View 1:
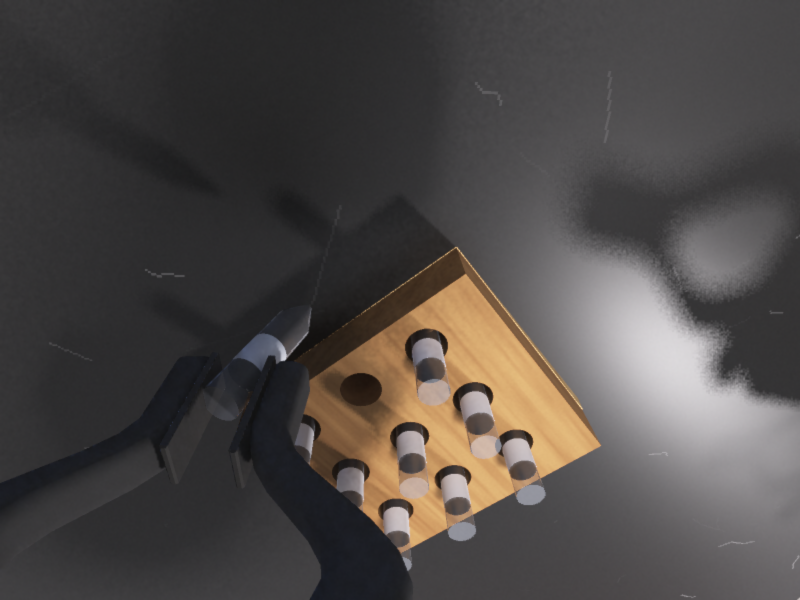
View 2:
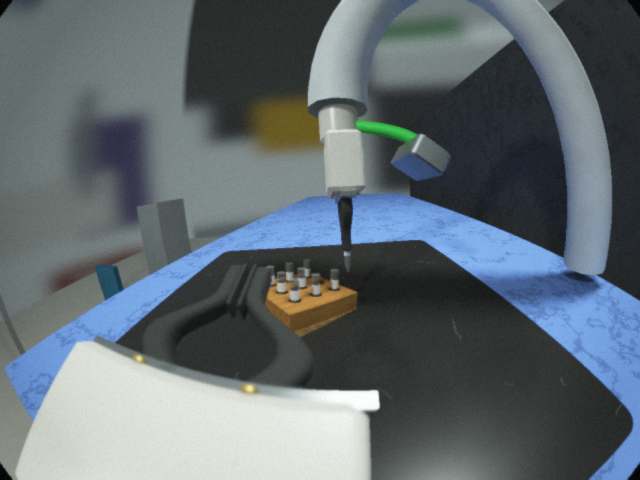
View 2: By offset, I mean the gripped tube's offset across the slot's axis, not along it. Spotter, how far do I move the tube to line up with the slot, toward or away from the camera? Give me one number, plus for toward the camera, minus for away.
+14.2 mm

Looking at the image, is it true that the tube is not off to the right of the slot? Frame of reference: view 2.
No

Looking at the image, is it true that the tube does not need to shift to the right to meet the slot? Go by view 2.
Yes

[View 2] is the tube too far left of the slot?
no

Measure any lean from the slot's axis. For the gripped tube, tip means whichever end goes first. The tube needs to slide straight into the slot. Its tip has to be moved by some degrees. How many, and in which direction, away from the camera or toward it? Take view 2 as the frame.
21 degrees, away from the camera.

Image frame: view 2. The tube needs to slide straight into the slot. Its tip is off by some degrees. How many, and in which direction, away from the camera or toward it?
21 degrees, toward the camera.

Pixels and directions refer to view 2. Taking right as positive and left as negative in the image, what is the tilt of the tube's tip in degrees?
4°
